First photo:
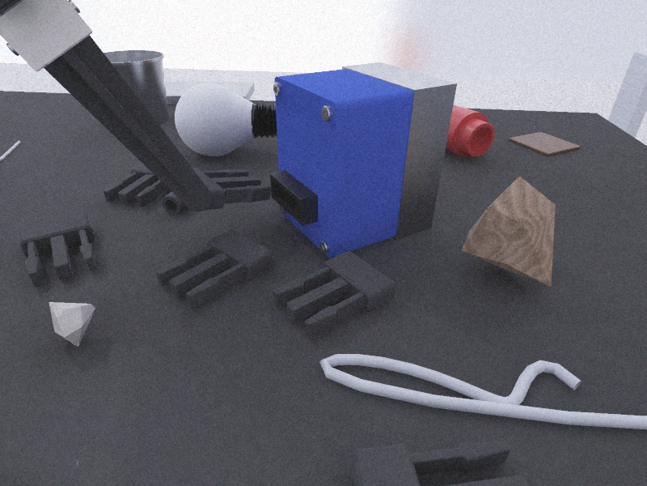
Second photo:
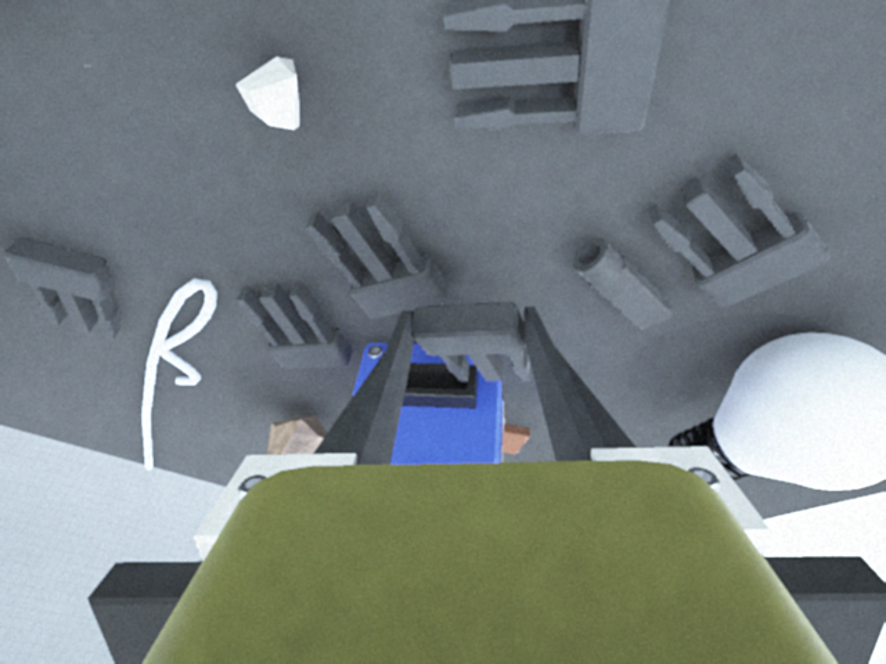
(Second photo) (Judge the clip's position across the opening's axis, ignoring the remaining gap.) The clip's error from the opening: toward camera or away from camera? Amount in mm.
Toward camera, 4 mm.
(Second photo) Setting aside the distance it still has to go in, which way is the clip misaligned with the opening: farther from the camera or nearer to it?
Nearer
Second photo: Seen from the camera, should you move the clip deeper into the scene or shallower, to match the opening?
Deeper
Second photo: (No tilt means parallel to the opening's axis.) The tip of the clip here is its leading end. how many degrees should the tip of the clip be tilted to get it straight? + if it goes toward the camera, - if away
+12°
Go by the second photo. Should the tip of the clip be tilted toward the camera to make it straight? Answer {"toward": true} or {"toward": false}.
{"toward": true}
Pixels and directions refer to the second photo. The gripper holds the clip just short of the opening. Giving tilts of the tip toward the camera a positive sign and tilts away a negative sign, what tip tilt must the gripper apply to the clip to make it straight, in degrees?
+12°
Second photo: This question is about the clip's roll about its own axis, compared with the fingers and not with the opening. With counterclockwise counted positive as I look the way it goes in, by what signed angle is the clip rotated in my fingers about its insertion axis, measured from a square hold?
-6°
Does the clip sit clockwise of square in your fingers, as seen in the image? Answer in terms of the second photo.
Yes
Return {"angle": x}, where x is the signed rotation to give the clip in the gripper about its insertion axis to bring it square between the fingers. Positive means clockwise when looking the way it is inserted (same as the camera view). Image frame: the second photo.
{"angle": -6}
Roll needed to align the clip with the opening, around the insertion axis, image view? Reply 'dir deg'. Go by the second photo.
ccw 2
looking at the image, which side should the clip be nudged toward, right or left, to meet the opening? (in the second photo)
left
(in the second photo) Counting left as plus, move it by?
25 mm
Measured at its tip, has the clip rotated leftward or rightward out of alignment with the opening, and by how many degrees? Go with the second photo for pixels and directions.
Rightward, 12°
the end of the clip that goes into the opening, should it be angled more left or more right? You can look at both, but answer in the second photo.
left
